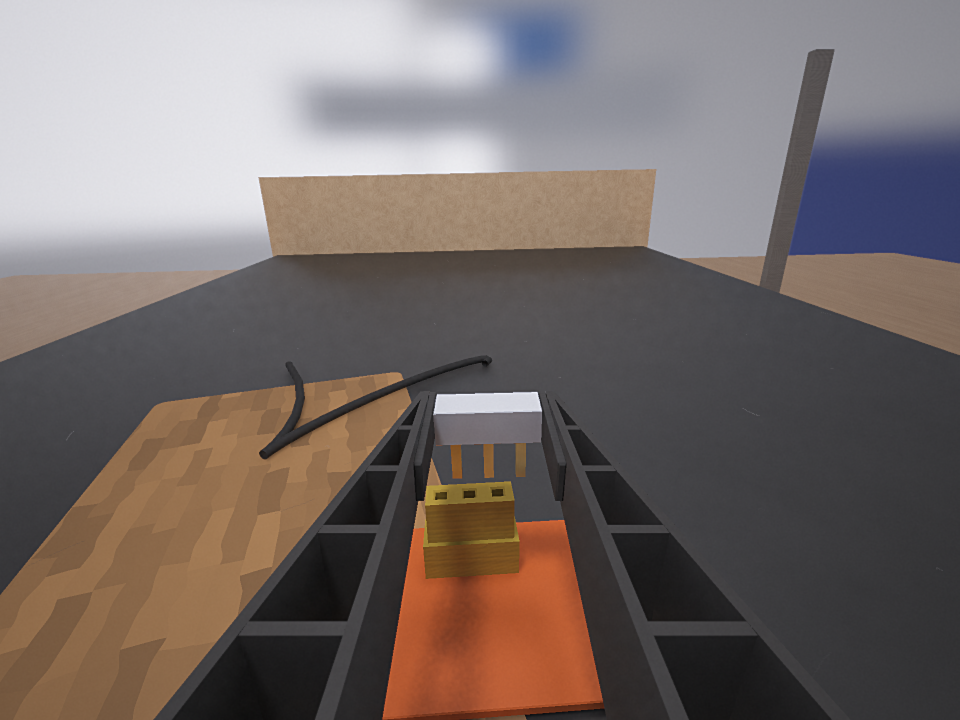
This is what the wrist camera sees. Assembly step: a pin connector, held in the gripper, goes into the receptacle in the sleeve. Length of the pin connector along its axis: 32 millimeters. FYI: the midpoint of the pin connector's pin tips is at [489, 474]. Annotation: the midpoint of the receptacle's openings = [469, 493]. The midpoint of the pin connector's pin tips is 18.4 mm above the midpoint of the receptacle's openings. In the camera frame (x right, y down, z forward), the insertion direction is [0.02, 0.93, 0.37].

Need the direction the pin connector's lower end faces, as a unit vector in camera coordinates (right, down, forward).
[0.03, 0.90, 0.43]

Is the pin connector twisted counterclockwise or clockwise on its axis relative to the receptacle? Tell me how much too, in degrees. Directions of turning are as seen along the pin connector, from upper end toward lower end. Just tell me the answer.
clockwise, 3.3°

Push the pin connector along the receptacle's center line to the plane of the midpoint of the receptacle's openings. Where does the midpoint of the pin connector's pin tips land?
[489, 513]

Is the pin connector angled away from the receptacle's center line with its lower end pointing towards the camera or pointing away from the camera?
away

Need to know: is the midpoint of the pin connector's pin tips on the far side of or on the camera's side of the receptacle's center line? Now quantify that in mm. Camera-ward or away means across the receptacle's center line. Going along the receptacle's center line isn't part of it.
camera's side, 13.0 mm

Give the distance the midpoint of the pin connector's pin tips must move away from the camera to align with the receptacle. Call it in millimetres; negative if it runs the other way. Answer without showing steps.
13.0

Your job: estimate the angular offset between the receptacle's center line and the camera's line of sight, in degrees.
52.1°

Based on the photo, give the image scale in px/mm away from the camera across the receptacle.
1.5

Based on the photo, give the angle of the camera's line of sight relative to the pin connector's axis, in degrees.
50.1°
